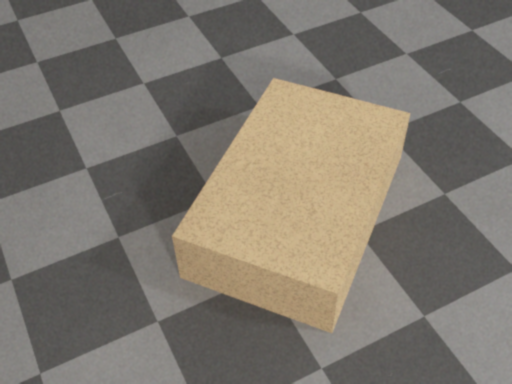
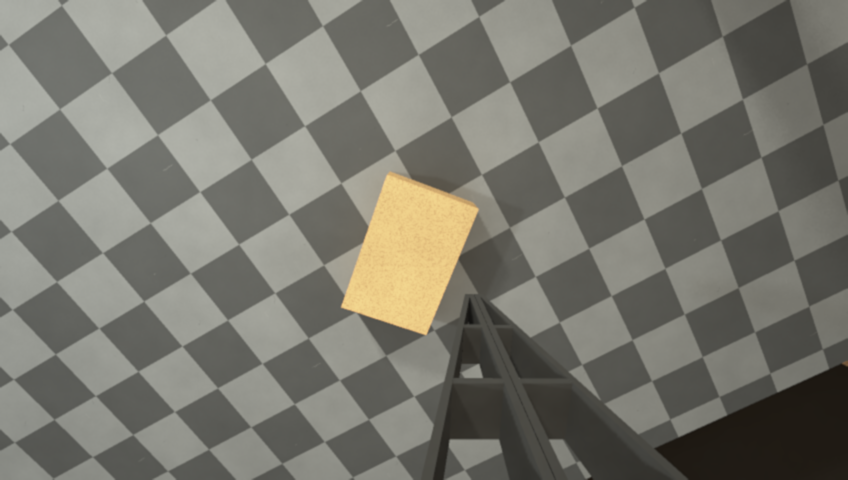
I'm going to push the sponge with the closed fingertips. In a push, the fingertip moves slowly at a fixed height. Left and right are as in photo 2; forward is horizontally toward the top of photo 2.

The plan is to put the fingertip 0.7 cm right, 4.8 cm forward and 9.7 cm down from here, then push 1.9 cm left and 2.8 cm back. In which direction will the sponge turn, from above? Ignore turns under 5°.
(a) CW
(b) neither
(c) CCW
b
